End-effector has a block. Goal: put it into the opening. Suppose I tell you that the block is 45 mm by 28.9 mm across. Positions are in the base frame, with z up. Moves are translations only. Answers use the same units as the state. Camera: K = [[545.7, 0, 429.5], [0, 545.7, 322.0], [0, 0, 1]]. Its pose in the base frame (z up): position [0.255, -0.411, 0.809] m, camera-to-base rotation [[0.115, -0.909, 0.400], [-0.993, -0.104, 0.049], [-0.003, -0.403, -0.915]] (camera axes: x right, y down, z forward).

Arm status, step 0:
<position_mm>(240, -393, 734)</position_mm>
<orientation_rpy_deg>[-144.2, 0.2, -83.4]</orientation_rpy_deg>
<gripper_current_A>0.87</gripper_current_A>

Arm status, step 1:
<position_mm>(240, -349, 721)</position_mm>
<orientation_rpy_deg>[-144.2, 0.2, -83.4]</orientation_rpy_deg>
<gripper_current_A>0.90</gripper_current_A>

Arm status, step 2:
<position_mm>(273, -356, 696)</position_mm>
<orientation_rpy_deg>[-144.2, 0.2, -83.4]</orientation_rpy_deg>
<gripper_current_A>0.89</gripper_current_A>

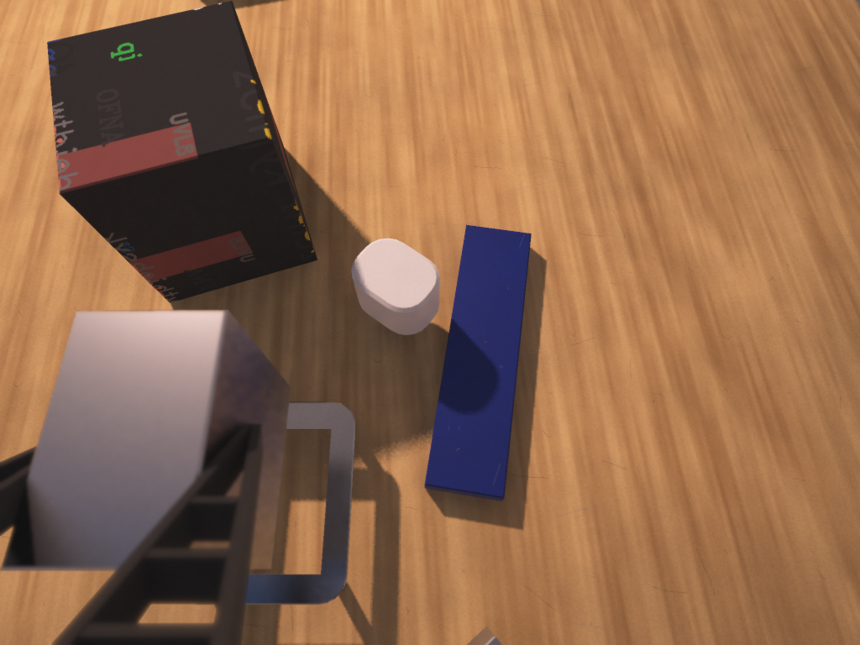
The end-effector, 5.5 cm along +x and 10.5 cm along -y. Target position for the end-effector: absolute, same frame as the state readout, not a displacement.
(328, -461, 696)
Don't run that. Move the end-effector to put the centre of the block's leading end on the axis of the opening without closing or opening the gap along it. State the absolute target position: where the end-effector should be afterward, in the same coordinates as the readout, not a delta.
(273, -354, 696)
